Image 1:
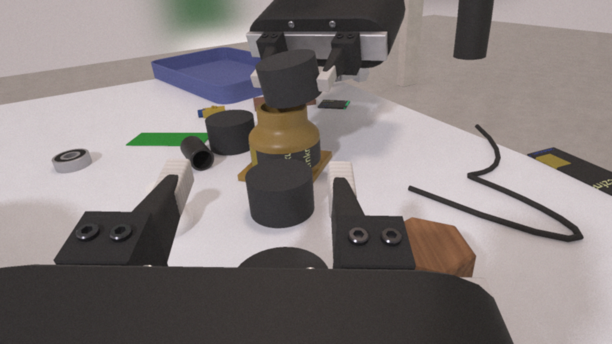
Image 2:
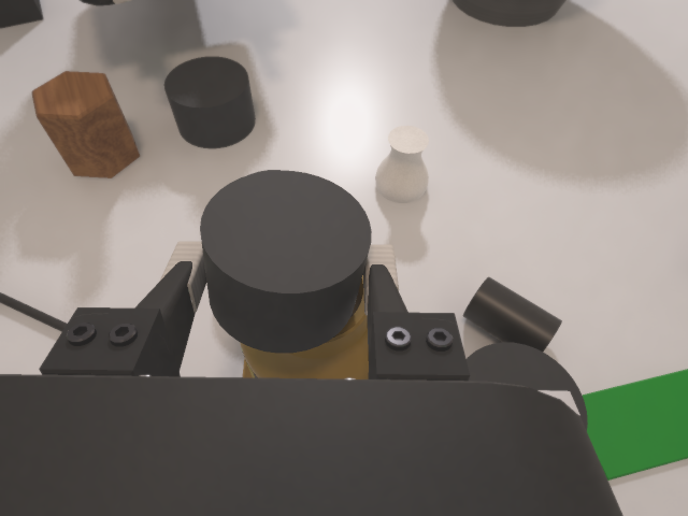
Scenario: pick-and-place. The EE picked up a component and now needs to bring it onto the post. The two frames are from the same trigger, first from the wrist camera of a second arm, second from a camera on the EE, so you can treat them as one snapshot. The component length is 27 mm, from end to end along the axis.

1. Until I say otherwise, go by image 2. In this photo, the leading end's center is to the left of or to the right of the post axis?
Left
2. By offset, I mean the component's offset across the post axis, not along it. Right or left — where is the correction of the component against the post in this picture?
Right
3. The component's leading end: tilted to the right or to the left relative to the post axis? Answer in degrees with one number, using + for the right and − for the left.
-8
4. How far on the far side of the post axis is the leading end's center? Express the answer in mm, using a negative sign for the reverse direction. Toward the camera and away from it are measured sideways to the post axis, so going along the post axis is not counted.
-3
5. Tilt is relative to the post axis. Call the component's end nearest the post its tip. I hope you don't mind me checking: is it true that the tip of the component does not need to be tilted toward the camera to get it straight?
Yes
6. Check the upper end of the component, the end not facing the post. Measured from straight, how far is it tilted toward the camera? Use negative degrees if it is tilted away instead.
-5°
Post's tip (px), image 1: (281, 105)
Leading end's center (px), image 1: (293, 95)
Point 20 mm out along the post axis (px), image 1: (278, 78)
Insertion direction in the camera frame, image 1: [0.06, 0.88, 0.48]
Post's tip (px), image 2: (314, 287)
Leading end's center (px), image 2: (283, 289)
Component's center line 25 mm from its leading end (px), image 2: (287, 230)
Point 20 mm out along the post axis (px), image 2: (311, 250)
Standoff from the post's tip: 7 mm
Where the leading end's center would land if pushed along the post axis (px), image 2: (285, 300)
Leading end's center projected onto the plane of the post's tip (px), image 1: (294, 104)
